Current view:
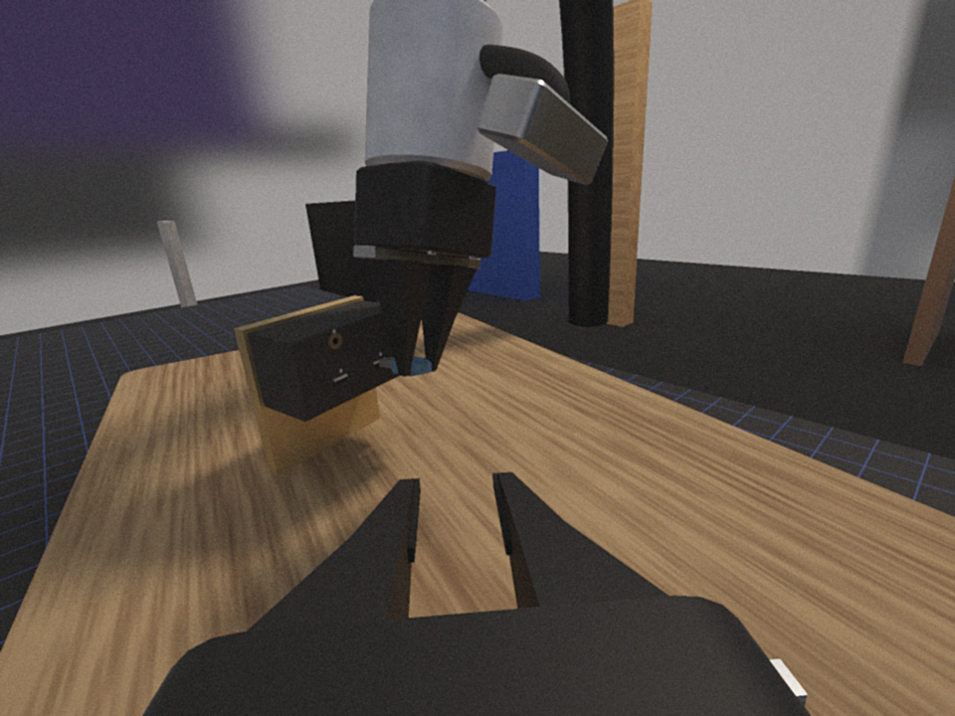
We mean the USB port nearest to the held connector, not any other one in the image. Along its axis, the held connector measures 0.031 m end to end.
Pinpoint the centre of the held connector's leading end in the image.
(385, 361)
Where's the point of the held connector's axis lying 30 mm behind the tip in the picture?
(424, 368)
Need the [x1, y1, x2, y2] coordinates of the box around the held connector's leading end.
[378, 356, 391, 366]
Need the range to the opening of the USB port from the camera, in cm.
29.2 cm
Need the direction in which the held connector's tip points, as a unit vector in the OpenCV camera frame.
[-0.87, -0.12, 0.49]
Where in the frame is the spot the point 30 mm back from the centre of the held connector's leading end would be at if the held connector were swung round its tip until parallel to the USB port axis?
(421, 369)
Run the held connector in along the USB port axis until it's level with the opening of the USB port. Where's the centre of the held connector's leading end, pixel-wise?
(383, 361)
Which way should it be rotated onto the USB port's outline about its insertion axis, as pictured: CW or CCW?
CCW
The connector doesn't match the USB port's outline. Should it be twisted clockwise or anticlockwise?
anticlockwise
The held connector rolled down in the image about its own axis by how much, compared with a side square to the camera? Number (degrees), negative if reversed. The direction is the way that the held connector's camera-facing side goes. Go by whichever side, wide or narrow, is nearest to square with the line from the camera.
13
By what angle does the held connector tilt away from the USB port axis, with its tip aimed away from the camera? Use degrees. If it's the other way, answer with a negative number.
-4
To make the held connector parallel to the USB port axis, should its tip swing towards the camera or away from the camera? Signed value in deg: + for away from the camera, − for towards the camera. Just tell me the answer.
4
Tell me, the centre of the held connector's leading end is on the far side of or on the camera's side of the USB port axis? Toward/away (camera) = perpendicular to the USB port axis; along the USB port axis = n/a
far side
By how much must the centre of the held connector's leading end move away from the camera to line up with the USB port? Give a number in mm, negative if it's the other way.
-1
